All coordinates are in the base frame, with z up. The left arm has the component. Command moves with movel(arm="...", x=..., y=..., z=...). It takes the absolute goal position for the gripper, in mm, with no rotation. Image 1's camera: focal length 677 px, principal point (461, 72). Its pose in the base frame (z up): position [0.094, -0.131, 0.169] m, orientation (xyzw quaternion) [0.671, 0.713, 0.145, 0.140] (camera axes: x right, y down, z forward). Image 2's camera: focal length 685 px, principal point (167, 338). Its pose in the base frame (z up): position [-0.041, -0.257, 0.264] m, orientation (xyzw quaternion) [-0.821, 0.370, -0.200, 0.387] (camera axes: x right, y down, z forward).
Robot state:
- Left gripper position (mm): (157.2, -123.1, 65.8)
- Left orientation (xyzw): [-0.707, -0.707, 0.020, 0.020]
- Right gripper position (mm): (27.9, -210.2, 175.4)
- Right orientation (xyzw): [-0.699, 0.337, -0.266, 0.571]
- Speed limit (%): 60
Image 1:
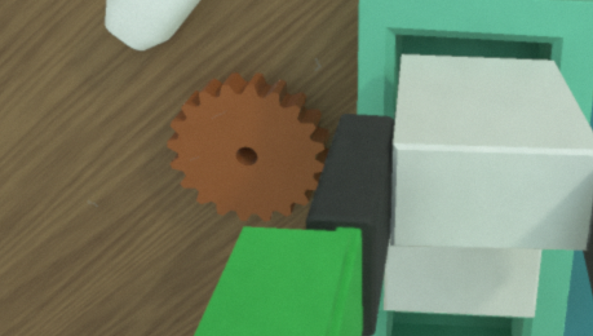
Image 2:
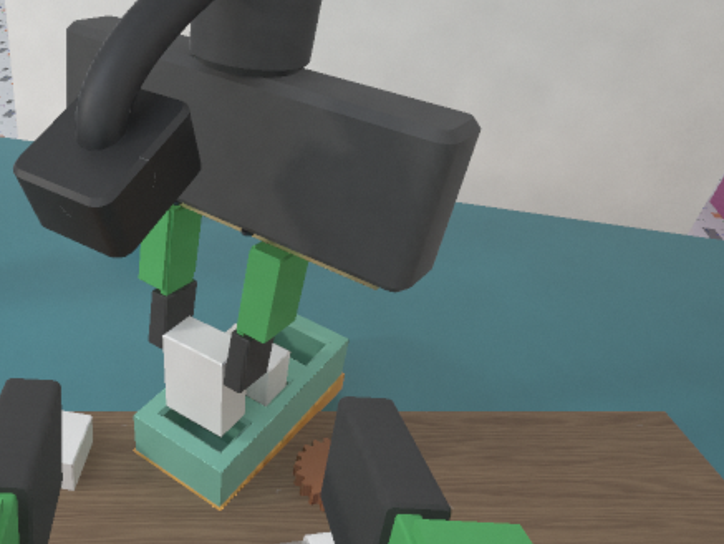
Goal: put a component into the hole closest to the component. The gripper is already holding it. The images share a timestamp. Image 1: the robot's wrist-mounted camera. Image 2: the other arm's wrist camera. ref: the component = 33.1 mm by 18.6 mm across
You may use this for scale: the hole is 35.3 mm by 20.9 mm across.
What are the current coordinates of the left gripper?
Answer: (157.2, -123.1, 65.8)

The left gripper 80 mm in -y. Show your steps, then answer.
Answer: Now at (157.2, -123.1, 65.8)
Move by (0.0, -80.0, 0.0)
x: 157.2 + 0.0 = 157.2
y: -123.1 - 80.0 = -203.1
z: 65.8 + 0.0 = 65.8
So: movel(arm="left", x=157.2, y=-203.1, z=65.8)

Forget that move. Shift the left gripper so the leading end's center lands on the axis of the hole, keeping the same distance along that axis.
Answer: movel(arm="left", x=155.9, y=-124.0, z=65.7)
